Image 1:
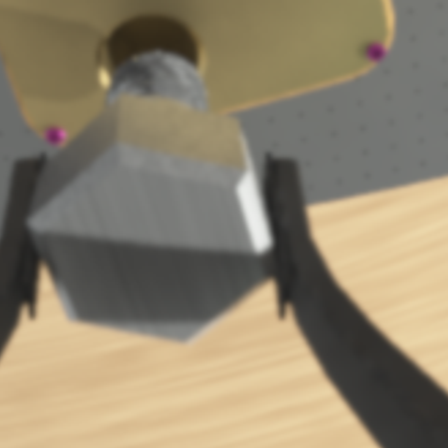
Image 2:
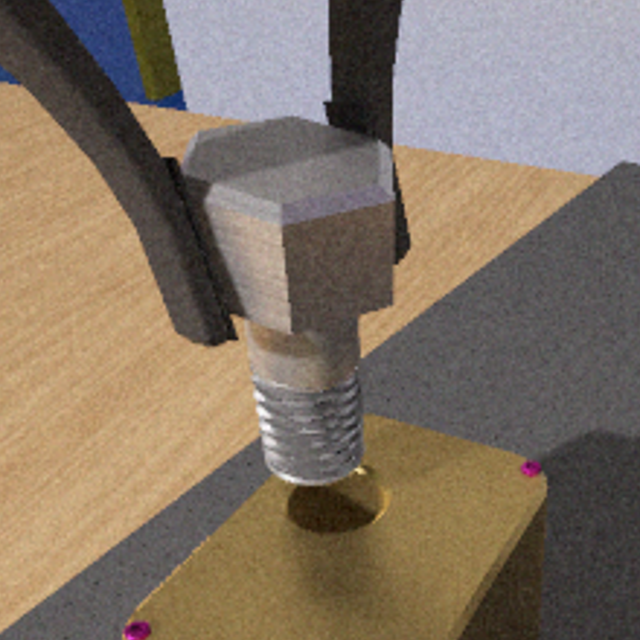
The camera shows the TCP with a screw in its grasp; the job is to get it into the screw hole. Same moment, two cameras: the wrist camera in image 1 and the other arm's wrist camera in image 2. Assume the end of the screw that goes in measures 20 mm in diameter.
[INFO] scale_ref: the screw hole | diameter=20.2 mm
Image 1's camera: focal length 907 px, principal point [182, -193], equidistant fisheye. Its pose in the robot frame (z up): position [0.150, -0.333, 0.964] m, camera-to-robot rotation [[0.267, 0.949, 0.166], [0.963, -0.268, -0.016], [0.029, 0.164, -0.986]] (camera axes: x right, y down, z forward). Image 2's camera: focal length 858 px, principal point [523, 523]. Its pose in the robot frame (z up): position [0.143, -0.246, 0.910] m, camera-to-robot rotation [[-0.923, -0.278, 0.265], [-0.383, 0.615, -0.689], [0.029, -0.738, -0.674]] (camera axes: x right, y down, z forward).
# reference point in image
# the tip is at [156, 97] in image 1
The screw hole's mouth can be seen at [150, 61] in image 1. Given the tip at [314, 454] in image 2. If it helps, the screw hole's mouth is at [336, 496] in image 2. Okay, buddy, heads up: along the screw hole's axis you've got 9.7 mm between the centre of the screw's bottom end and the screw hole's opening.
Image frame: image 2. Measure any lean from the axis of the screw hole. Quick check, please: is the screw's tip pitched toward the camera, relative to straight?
No
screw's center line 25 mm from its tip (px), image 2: [305, 349]
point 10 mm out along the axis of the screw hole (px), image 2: [330, 458]
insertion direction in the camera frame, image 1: [-0.03, -0.16, 0.99]
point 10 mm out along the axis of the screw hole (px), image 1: [150, 82]
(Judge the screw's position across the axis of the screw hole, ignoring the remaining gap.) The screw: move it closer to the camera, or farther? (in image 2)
Closer
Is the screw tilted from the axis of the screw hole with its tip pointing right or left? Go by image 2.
left
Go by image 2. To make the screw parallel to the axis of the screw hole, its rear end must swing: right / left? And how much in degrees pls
3° left
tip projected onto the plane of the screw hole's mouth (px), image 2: [321, 492]
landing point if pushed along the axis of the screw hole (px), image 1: [155, 75]
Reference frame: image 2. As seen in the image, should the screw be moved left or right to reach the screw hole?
Right
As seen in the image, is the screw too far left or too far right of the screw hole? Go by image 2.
Too far left
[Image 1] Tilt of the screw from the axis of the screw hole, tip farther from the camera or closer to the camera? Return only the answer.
farther
